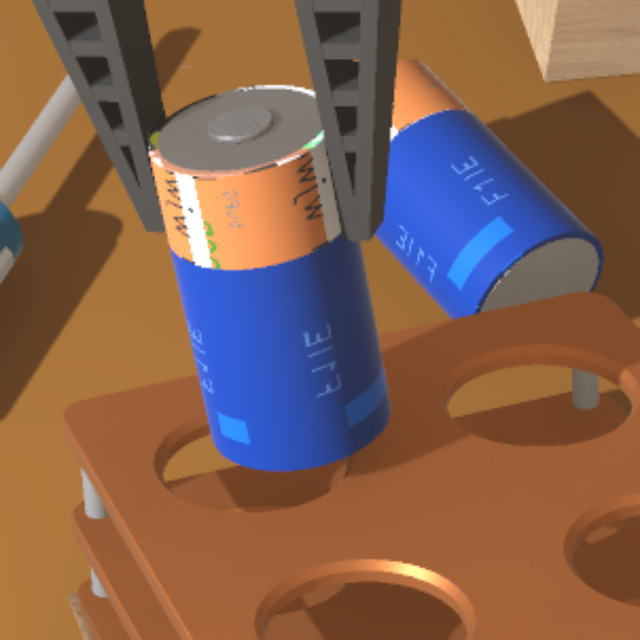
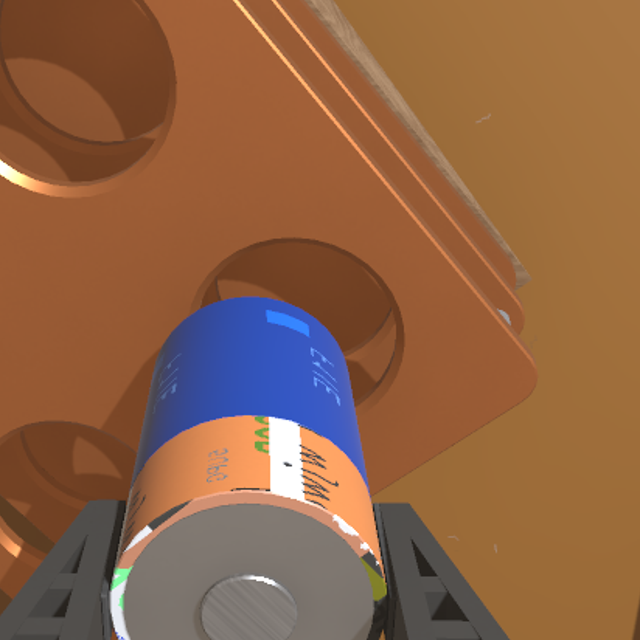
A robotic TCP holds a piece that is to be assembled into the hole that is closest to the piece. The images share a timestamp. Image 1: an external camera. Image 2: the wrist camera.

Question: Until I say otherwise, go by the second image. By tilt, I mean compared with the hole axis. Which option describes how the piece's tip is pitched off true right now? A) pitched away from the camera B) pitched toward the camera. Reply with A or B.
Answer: A

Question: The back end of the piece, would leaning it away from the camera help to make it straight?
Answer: Yes

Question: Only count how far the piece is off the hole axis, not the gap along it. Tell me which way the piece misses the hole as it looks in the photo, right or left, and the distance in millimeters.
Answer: Left, 5.6 millimeters

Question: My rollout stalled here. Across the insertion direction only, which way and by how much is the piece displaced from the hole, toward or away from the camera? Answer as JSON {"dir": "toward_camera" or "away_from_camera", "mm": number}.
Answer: {"dir": "away_from_camera", "mm": 7.9}

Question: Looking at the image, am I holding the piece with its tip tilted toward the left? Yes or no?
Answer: Yes

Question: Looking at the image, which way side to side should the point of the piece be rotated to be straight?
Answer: Right
